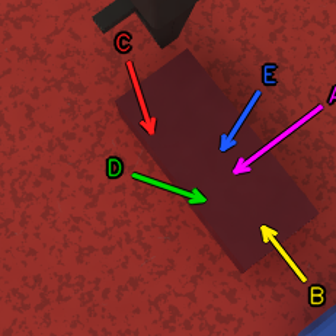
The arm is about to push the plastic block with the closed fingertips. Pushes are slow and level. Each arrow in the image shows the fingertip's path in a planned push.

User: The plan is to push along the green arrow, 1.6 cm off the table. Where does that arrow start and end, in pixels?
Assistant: From (134, 175) to (203, 199)

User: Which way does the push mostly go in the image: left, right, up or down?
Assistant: right

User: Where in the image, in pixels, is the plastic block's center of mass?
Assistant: (214, 162)

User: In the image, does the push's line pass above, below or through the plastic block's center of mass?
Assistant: Below it

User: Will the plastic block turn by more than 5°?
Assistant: Yes.
